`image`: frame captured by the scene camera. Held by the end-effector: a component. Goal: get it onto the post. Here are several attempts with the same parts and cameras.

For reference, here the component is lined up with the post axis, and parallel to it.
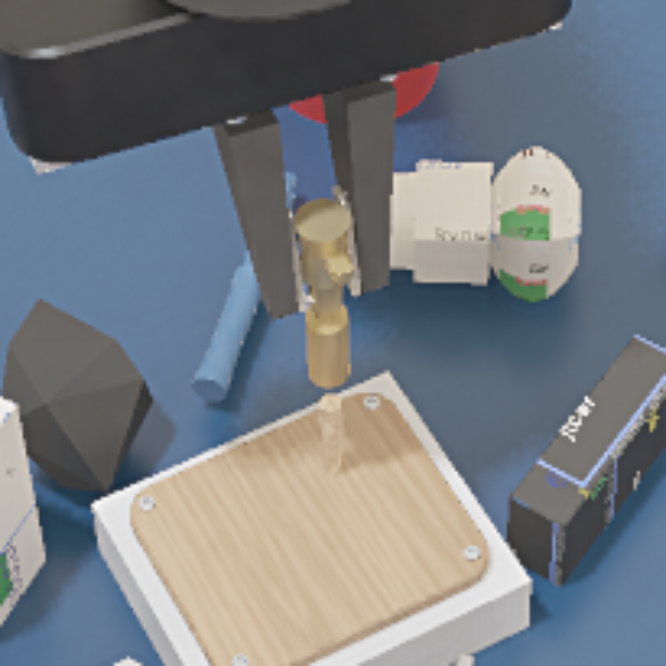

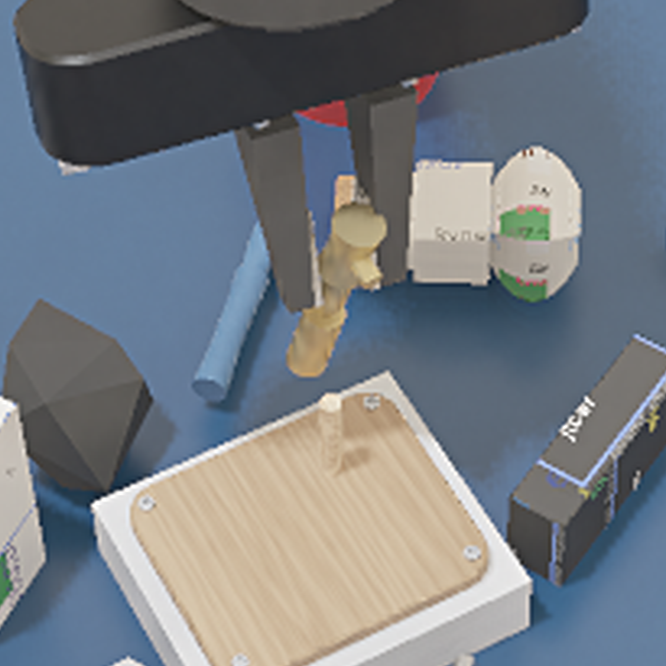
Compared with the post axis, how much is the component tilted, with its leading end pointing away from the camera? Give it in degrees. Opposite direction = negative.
+3

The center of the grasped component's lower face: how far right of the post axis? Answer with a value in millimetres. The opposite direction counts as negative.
-5

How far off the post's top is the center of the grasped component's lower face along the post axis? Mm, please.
5 mm

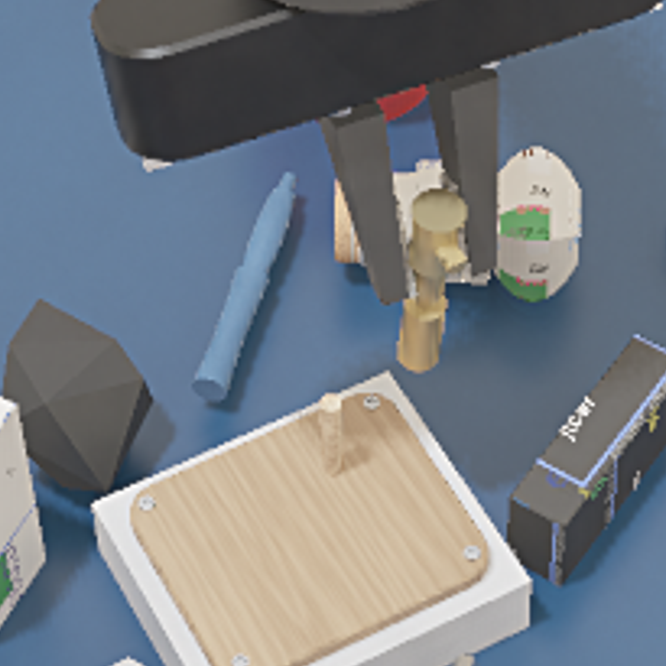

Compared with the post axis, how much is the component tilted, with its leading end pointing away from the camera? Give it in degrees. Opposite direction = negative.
+2

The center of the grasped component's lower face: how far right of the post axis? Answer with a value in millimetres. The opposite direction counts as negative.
+21

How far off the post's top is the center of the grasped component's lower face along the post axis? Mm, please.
10 mm

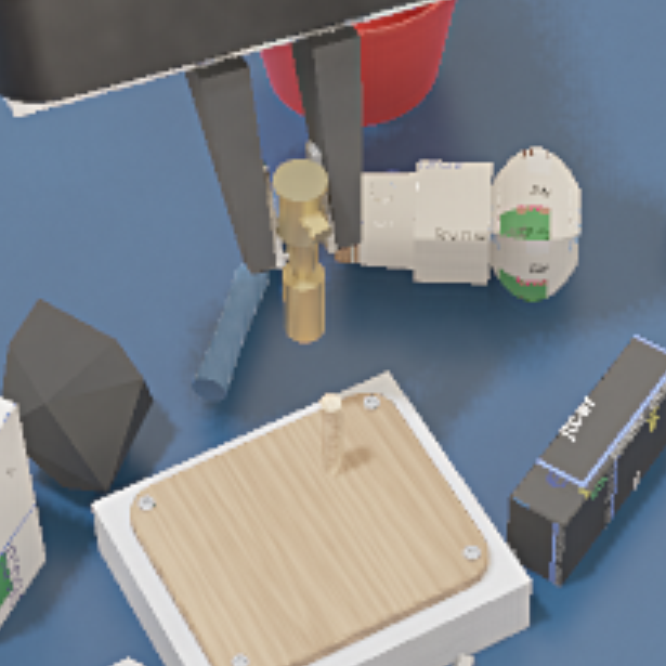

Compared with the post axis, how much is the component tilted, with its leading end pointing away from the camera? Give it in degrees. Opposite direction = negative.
+1

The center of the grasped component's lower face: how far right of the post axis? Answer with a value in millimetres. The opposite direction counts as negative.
-5

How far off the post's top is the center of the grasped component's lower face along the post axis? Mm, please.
5 mm

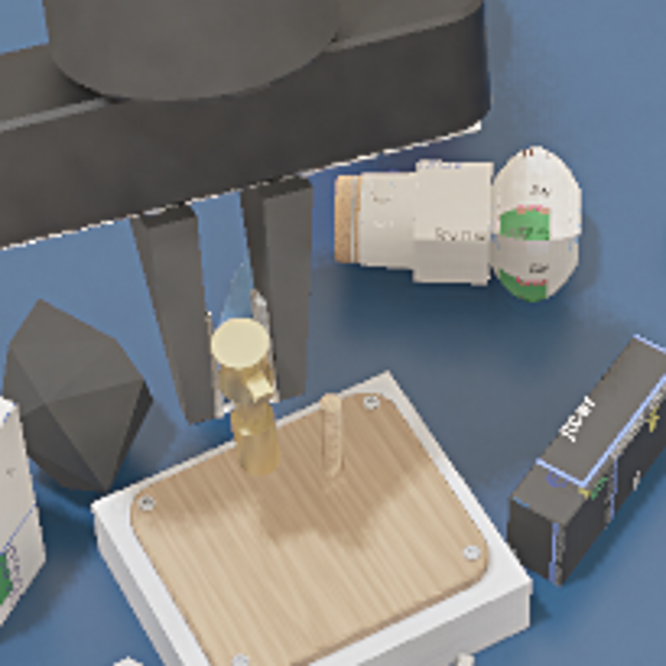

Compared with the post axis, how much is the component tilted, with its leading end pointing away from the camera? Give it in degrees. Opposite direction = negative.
+8

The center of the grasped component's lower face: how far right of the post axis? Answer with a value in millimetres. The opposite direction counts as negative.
-18

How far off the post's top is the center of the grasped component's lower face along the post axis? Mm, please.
2 mm

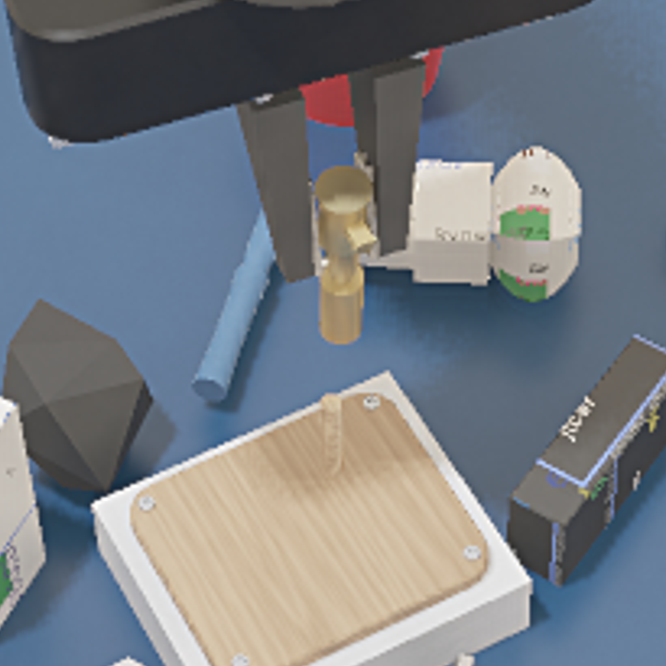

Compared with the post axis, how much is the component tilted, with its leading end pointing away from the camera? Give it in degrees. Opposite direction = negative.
+6

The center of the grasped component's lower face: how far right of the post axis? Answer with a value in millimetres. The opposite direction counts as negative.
+3

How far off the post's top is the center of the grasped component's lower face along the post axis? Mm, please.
33 mm

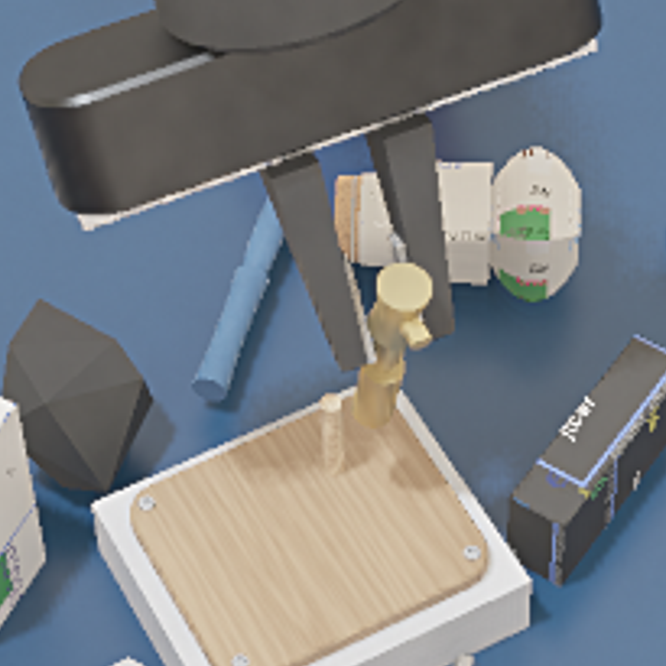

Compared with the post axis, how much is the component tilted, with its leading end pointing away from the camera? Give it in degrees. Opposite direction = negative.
+7

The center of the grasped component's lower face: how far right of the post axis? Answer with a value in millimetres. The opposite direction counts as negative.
+10

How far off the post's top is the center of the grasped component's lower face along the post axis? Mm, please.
5 mm

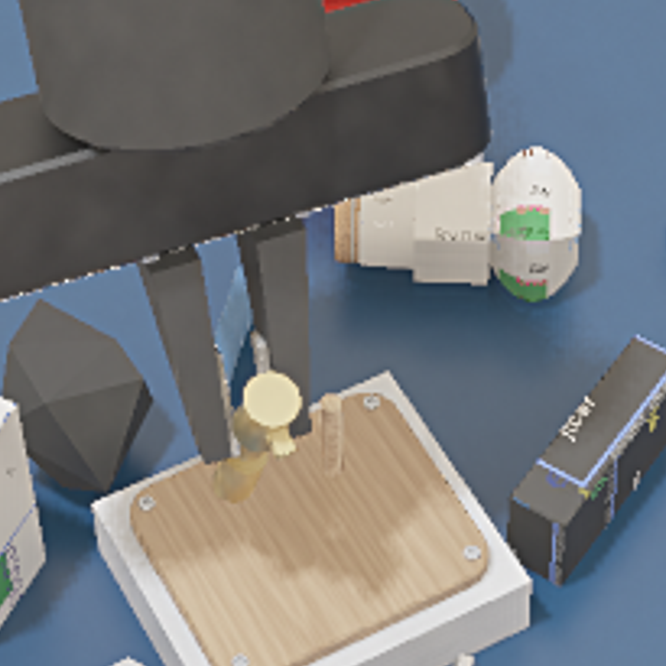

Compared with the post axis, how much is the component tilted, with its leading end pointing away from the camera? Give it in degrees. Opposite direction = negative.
+16

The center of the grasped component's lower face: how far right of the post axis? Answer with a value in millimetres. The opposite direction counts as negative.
-24

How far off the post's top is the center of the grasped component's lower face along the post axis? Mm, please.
2 mm
